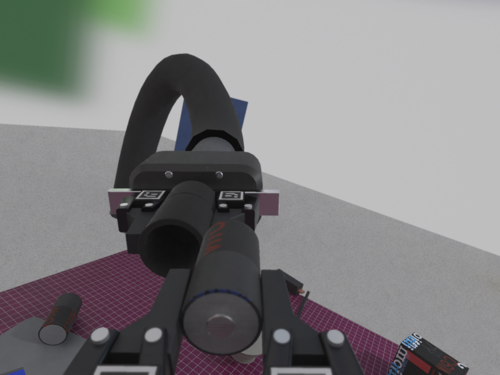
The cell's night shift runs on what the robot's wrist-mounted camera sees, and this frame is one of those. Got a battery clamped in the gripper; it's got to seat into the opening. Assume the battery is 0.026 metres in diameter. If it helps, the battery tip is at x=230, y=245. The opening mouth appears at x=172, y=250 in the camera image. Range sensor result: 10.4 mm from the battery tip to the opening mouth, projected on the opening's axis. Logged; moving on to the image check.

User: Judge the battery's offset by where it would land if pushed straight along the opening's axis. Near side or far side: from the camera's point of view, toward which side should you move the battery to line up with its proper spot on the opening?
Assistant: Far side
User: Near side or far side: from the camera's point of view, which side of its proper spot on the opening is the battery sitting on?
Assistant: Near side
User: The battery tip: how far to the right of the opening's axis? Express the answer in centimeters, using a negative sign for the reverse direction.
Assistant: 2.6
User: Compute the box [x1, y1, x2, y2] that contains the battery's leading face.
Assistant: [202, 219, 259, 269]
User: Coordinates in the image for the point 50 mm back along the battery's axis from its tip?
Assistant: x=221, y=324
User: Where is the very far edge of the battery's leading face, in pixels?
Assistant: x=223, y=268
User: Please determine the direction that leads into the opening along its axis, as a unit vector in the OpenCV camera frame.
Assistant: [0.01, -0.32, 0.95]
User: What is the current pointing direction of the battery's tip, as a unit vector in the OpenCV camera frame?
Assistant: [0.01, -0.32, 0.95]
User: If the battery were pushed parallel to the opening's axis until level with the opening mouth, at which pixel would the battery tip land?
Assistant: x=232, y=235
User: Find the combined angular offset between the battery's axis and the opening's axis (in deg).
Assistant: 0 degrees
